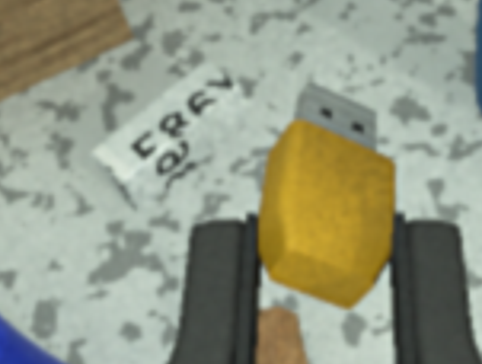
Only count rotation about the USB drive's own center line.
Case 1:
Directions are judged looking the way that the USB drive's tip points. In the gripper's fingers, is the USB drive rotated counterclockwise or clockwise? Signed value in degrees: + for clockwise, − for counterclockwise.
28.3

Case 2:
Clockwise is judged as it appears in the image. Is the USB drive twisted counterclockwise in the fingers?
No

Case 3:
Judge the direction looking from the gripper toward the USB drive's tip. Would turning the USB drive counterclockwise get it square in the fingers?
Yes

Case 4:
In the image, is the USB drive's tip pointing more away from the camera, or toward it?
Away

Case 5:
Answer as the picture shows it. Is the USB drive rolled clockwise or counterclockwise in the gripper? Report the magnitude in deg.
28.3° clockwise
